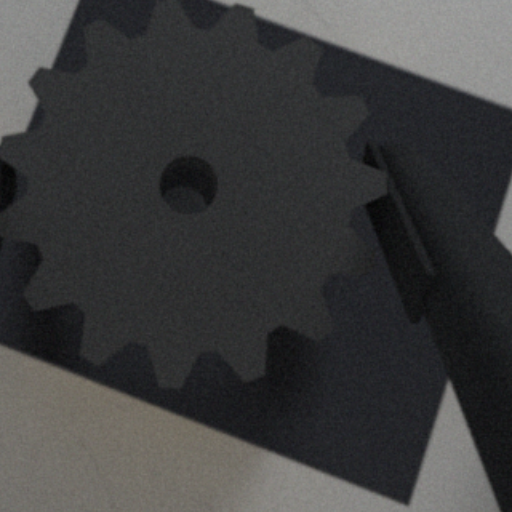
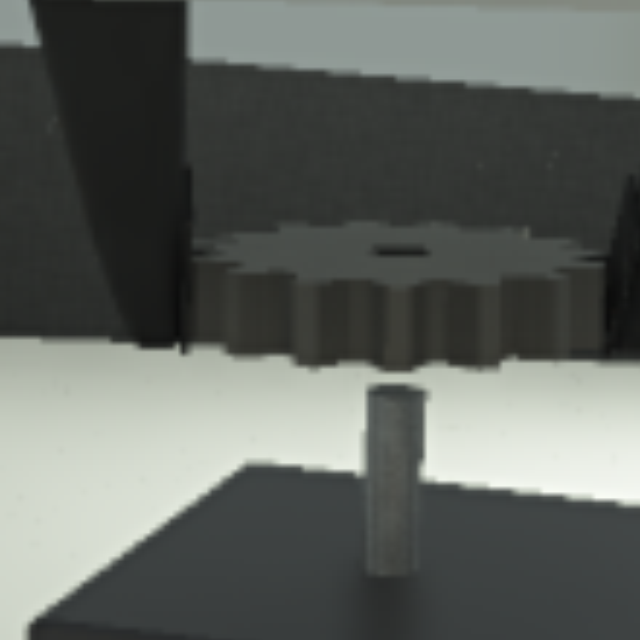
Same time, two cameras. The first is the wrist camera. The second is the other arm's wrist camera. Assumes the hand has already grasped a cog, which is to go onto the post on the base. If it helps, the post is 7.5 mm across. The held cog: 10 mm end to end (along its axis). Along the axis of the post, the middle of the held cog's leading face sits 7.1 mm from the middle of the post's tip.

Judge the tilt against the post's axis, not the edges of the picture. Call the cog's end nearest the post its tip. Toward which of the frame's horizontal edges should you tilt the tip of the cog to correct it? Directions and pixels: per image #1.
Toward the top edge
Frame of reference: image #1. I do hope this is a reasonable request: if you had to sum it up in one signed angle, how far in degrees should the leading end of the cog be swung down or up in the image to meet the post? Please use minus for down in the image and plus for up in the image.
+1.6°
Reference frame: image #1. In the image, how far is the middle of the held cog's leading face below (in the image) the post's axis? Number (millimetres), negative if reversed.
-3
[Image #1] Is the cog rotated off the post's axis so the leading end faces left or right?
right
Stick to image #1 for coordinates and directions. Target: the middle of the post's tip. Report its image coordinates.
(182,209)
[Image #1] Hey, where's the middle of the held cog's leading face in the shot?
(186,190)
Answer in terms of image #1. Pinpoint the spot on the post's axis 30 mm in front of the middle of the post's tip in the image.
(196,202)
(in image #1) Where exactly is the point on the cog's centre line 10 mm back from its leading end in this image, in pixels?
(188,184)
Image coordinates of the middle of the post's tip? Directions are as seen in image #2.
(396,391)
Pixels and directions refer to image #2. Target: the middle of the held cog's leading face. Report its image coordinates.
(398,331)
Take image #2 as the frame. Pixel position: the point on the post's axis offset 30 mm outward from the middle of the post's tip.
(407,154)
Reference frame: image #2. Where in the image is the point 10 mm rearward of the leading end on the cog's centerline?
(400,252)
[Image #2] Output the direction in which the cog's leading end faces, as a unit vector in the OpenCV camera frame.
[-0.03, 0.98, 0.17]
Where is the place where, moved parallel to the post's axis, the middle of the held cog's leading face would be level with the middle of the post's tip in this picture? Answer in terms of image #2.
(396,386)
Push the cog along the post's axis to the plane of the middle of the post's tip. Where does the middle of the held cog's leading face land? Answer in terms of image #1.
(183,193)
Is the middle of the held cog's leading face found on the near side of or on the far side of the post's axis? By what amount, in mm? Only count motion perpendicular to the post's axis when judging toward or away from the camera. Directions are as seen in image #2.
far side, 3 mm
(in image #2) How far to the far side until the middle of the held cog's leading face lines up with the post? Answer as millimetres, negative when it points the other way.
-3
